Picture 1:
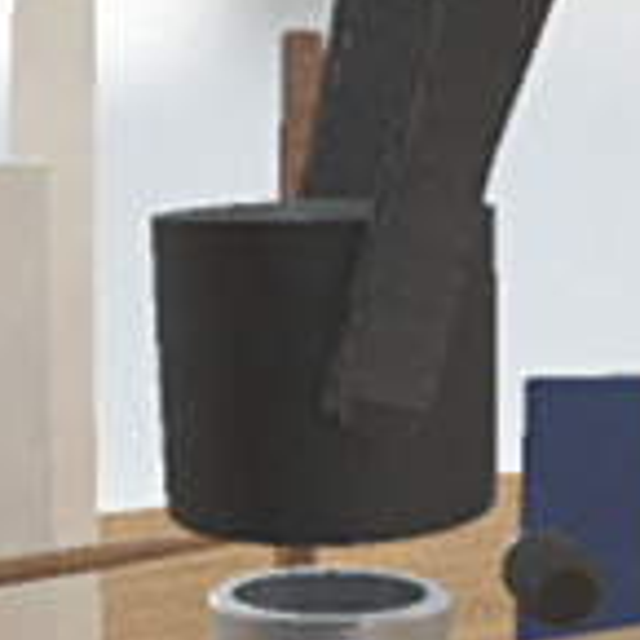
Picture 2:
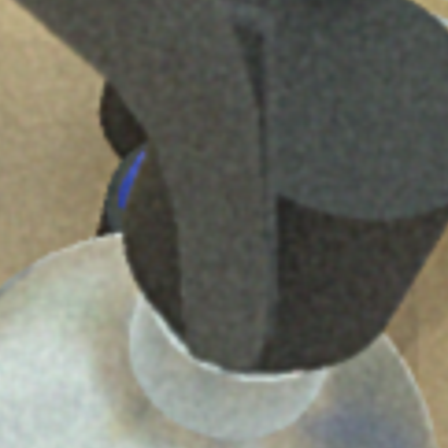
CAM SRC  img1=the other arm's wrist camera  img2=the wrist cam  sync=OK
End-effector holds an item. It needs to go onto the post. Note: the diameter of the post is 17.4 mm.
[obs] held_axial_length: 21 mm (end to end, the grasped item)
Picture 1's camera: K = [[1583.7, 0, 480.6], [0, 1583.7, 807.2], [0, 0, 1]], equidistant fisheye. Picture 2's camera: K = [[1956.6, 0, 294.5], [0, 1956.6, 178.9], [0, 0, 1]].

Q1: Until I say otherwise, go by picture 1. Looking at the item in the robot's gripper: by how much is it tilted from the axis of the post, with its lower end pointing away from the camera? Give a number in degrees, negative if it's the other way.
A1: 4
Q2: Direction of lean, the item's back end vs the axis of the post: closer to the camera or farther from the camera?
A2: Closer
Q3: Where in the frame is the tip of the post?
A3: (329, 591)
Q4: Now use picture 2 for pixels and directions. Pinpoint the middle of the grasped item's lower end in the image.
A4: (263, 249)
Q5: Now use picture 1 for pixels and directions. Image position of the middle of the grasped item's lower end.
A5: (331, 503)
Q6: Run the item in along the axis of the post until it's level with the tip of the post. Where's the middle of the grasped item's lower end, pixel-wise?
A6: (330, 590)
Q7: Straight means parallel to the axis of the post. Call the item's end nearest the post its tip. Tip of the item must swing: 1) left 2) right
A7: 1
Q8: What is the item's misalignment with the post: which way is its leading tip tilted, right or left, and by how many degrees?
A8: Right, 2 degrees
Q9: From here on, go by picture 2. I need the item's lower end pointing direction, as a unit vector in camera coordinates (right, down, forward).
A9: [-0.29, 0.59, 0.76]
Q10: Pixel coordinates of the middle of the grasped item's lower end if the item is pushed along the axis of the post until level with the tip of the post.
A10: (247, 290)
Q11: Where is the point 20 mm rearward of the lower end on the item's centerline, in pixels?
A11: (338, 96)
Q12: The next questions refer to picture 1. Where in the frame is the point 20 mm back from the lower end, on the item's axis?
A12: (323, 222)
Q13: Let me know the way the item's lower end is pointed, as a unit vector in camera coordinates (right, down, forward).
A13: [0.00, 0.90, 0.43]
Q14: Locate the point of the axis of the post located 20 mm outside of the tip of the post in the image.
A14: (333, 312)
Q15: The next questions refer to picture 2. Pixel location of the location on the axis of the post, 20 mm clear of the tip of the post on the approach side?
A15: (303, 149)
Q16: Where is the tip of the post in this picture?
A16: (250, 288)
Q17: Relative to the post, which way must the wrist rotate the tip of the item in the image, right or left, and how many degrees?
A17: Right, 3 degrees
